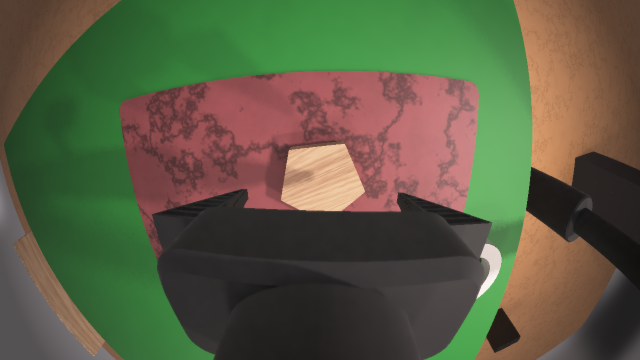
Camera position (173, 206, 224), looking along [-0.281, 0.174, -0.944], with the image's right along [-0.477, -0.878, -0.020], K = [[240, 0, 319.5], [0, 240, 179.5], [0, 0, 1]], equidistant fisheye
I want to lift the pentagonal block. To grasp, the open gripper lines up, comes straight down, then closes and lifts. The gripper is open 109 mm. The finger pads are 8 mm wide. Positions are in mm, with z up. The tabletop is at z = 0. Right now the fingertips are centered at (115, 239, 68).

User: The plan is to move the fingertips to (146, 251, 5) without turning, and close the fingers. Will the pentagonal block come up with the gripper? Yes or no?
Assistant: No

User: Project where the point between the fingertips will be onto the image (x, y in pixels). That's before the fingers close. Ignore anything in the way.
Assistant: (296, 148)

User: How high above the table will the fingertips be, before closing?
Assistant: 5 mm

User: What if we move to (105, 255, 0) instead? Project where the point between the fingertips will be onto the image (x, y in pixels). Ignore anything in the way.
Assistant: (313, 184)

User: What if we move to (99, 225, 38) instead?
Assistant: (347, 191)
